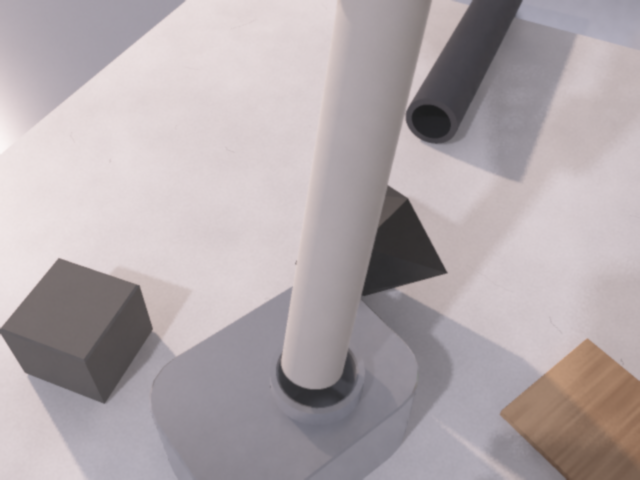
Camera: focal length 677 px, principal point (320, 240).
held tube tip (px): (312, 364)
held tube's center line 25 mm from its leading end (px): (328, 282)
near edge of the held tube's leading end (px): (312, 388)
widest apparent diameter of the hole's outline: 78 px
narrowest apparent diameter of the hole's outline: 69 px
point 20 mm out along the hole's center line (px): (318, 321)
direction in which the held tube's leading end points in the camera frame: [-0.14, 0.78, 0.61]
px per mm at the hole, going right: 4.4
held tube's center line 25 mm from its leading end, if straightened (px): (313, 299)
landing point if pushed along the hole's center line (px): (312, 371)
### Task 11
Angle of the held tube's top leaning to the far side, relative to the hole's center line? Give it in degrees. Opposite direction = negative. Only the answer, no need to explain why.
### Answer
11
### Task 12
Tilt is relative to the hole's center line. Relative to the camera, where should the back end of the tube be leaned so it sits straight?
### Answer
Toward the camera
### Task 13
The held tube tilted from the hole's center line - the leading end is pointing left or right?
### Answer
left
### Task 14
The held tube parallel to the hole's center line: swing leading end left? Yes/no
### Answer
no
